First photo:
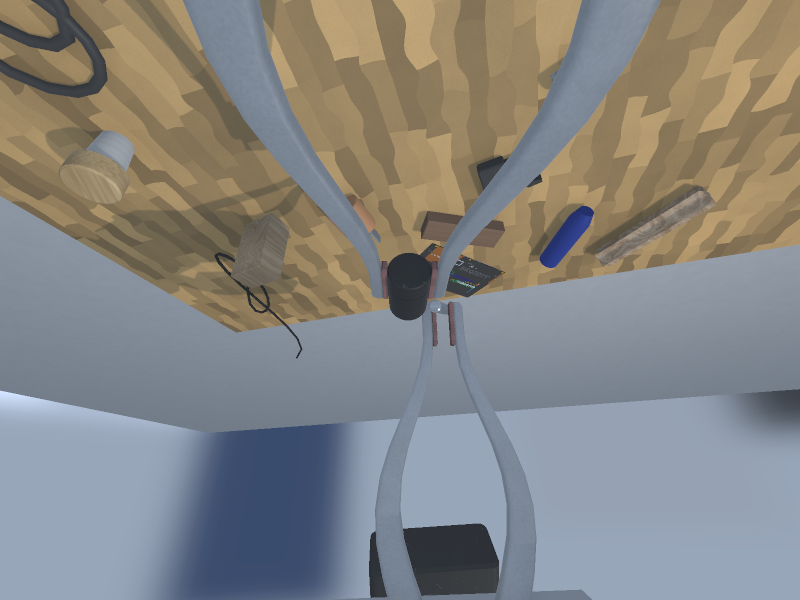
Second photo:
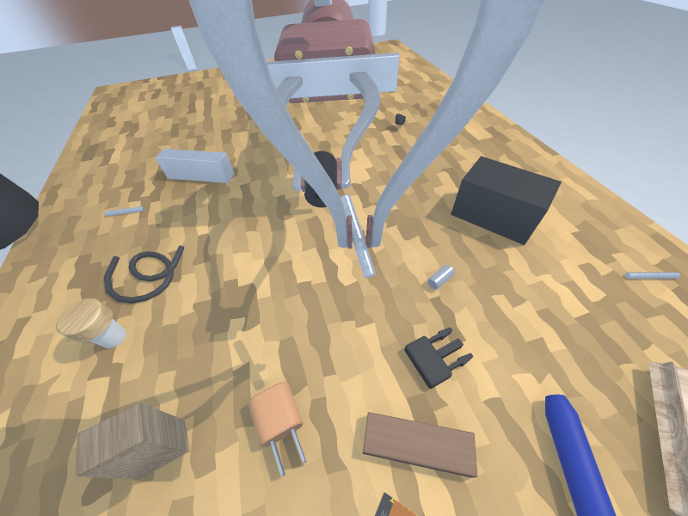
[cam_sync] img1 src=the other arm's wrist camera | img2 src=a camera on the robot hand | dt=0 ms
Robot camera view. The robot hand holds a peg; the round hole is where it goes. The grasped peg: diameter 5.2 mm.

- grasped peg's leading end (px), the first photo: [434, 305]
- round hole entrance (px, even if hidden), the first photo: [407, 303]
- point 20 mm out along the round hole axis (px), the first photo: [407, 324]
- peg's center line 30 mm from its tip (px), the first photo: [444, 308]
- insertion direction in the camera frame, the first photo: [0.00, -0.47, -0.88]
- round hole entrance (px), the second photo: [320, 195]
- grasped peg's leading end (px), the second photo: [344, 196]
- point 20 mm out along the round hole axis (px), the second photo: [319, 228]
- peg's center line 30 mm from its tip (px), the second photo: [364, 258]
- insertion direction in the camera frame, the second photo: [-0.02, -0.80, 0.60]
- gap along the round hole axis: 1.7 mm
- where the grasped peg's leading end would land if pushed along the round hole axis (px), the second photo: [344, 194]
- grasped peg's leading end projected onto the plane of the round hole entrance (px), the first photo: [434, 303]
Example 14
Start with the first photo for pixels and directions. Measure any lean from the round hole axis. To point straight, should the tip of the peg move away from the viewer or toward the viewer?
away
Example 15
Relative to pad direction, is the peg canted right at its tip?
no
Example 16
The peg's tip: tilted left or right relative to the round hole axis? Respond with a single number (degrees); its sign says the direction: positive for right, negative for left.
-11
